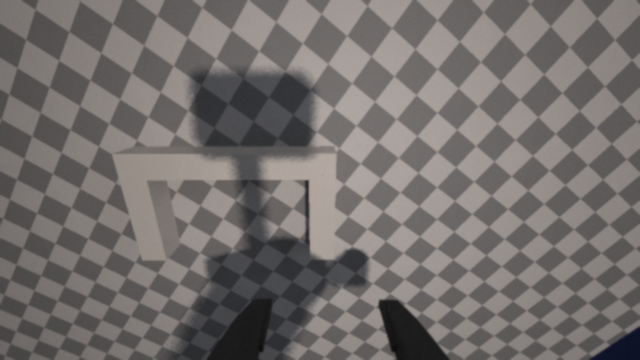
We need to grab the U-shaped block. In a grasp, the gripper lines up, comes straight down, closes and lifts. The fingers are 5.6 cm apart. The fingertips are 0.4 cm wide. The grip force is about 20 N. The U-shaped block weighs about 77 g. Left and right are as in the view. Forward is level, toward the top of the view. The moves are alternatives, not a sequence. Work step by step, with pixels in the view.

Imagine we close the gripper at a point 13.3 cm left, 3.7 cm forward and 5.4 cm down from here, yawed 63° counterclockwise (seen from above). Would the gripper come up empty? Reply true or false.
Open fingertips: [113, 229] and [135, 161]
Their height above the table: 1.2 cm
Way in: a finger hits the U-shaped block at [130, 164].
Answer: true

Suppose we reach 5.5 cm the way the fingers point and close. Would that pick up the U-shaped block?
Open fingertips: [284, 241] and [361, 242]
Their height above the table: 1.1 cm
Way in: clear.
The fingers overlap it by 0.9 cm from their tips.
Width at the pads: 1.6 cm
Once gripped, the pads press on it head-on.
Weight: about 77 g
Center of mass: [234, 188], 7.3 cm horizontally from the middle of where it's gripped
The pads can hold that.
Answer: Yes.

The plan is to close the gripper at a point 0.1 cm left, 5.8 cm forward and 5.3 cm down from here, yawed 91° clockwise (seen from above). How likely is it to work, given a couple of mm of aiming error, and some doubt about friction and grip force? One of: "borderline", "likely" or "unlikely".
Open fingertips: [320, 205] and [323, 122]
Their height above the table: 1.3 cm
Way in: a finger hits the U-shaped block at [317, 212].
Answer: unlikely

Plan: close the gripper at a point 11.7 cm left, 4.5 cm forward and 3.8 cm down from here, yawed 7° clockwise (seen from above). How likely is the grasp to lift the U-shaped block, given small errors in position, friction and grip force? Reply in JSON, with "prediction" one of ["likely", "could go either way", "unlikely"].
Open fingertips: [80, 189] and [177, 202]
Their height above the table: 2.7 cm
Way in: clear.
Between the pads: nothing. They close 0.8 cm short of it.
Answer: {"prediction": "unlikely"}

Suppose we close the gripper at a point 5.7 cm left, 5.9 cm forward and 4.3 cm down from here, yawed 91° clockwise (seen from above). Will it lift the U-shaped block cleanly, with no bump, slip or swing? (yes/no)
Open fingertips: [232, 212] and [224, 124]
Their height above the table: 2.3 cm
Way in: clear.
Between the pads: nothing. They close 0.3 cm short of it.
Answer: no
